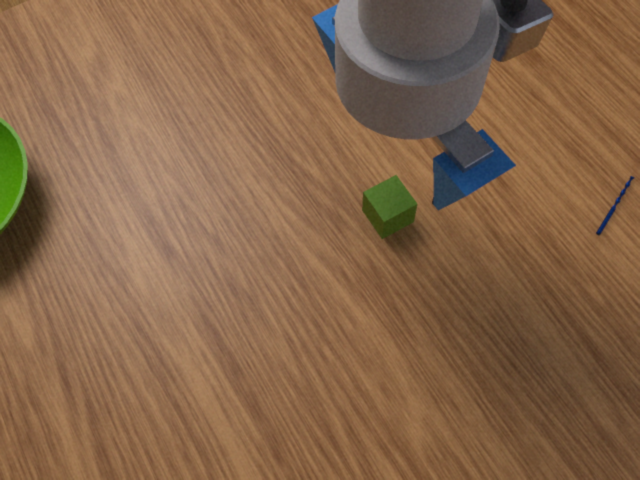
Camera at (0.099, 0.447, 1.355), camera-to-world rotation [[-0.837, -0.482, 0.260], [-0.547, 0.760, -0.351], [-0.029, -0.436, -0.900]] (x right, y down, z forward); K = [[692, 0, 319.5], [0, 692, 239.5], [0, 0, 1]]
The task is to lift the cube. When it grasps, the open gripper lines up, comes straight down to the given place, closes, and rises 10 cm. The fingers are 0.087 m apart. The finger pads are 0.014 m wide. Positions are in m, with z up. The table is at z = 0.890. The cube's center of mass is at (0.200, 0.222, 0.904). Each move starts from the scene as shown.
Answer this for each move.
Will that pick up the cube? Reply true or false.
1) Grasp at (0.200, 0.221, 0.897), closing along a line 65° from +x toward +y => true
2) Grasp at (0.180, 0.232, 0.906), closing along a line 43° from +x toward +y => false
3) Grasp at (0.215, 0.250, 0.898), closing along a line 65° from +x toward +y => false
